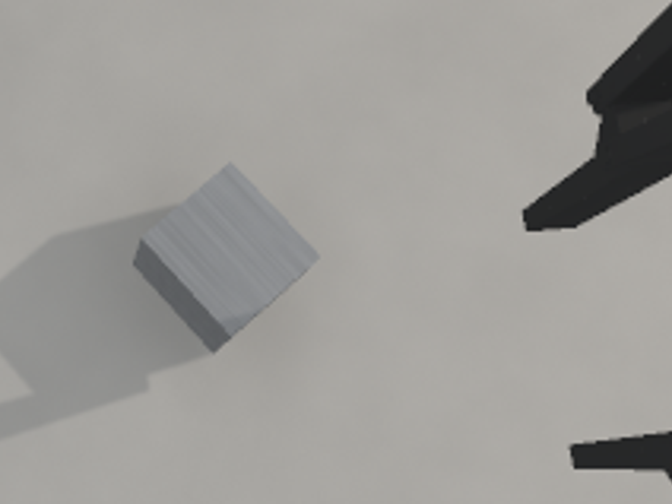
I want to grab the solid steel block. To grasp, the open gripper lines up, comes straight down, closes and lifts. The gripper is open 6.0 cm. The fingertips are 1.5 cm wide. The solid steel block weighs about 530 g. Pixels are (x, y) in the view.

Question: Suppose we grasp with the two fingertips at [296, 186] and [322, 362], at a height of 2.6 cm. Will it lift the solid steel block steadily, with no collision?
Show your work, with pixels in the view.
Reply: Way in: clear.
The fingers overlap it by 1.3 cm from their tips.
They meet a corner or a slope.
That's too steep for friction to hold.
Answer: No
